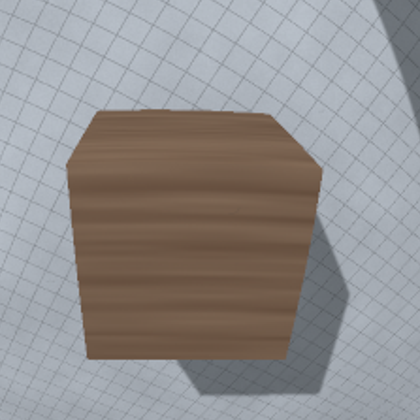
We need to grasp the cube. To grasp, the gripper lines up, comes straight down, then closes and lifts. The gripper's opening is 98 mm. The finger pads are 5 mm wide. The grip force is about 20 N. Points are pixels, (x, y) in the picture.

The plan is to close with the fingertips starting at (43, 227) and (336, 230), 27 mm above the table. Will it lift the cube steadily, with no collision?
Yes.
